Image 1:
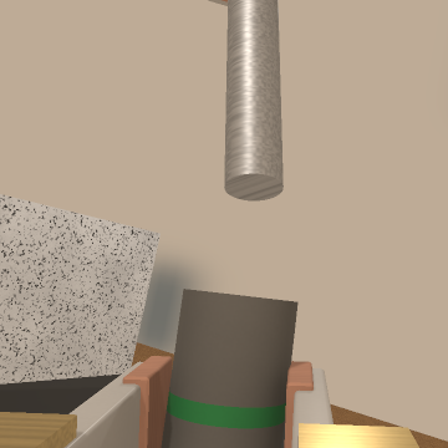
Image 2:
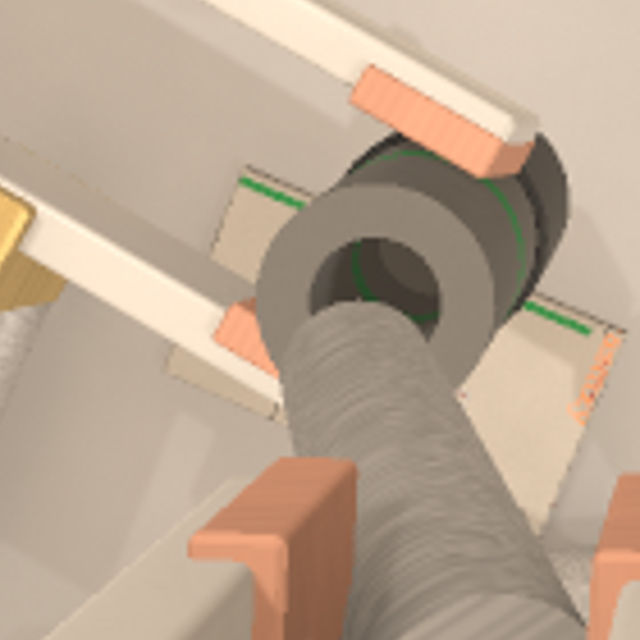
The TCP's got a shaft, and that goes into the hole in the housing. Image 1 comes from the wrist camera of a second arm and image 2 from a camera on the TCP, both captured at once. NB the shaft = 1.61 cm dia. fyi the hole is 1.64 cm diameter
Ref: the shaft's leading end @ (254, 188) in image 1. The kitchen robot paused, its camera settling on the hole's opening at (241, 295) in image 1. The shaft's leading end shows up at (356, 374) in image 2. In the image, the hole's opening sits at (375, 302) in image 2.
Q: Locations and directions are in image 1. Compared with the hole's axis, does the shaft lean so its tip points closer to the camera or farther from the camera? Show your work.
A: If it were straight, the shaft would be seen about 102° from end-on
It's seen about 117° from end-on
Its back end leans 117 - 102 = 15° farther from the camera, so its tip points closer to the camera
Final answer: Closer
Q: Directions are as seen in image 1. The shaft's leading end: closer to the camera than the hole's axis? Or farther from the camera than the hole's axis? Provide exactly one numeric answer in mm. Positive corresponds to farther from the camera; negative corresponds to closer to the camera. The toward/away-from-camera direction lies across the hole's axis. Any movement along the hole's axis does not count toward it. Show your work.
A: Image 1: tip at (254, 188), hole at (241, 295)
Image 2: tip at (356, 374), hole at (375, 302)
Let g be the gap along the axis, d the offset away from image 1's camera, and s the offset to the right in image 1
s ≈ -0.3 mm
In image 1 it looks 29.3 mm out along the axis: 1.0 g = 29.3
In image 2 it looks 3.8 mm across the axis (right is positive): 0.94 d + 0.34 s = 3.8
Solving: g = 29.3 mm, d = 4.2 mm
Final answer: 4.2
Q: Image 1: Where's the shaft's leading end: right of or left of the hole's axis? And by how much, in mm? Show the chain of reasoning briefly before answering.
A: Tip at (254, 188), hole at (241, 295)
Gap along the axis ≈ 29.3 mm
Pushed straight in, it lands at (240, 295)
Its miss has a component of 1.0 px left
Scale that way ≈ 3.83 px/mm
Offset = 1.0 / 3.83 = 0.3 mm
Final answer: Left, 0.3 mm
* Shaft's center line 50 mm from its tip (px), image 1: (253, 43)
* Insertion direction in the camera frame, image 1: [-0.11, 0.99, -0.12]
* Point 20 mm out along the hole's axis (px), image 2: (339, 341)
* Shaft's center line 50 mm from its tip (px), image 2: (411, 519)
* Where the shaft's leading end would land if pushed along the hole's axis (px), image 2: (406, 313)
